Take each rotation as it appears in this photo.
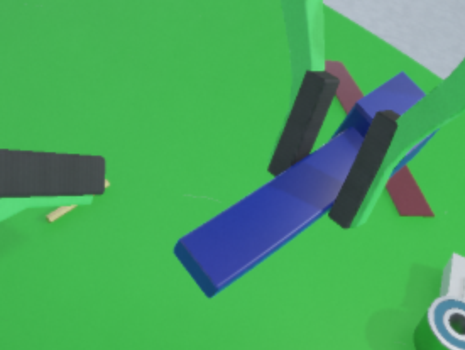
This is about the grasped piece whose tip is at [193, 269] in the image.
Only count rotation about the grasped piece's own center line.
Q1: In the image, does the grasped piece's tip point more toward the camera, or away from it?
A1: toward
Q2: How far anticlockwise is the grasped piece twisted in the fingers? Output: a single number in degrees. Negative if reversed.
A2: -18
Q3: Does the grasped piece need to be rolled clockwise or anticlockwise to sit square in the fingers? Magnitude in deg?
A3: anticlockwise, 18°
